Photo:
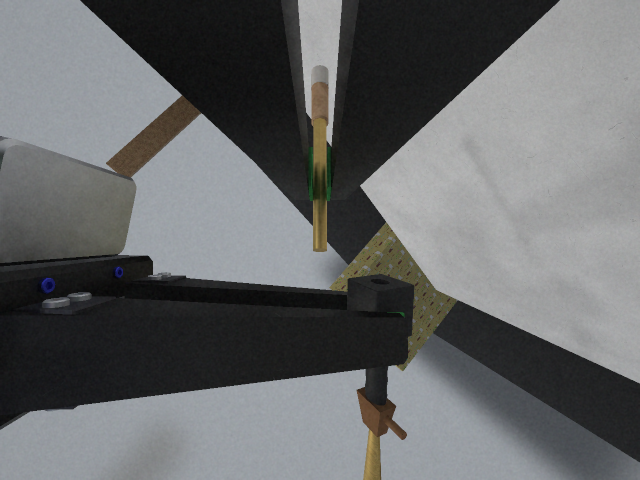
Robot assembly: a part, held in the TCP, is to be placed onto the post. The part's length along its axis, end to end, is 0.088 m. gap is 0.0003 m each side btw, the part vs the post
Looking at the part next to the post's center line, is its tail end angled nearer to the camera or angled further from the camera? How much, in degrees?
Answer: Further, 20.3 degrees

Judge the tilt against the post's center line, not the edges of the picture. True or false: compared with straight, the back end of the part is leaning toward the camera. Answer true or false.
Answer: false

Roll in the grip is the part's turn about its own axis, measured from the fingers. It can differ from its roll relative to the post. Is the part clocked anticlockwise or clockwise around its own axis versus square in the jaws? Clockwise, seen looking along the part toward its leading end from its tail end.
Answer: Clockwise

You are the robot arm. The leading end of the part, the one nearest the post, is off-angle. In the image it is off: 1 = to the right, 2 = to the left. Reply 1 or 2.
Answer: 1

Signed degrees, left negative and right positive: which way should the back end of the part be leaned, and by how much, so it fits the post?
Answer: +2.5°

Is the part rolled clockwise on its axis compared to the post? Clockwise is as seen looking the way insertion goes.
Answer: Yes

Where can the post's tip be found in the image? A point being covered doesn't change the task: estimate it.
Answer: (320, 250)

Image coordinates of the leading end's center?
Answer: (379, 281)

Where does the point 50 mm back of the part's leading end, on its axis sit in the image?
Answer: (375, 405)

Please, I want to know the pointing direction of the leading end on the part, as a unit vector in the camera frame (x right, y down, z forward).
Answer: [0.01, -0.99, -0.13]

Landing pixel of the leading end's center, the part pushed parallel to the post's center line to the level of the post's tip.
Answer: (378, 249)

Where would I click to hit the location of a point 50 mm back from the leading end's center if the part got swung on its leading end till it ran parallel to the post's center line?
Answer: (386, 431)
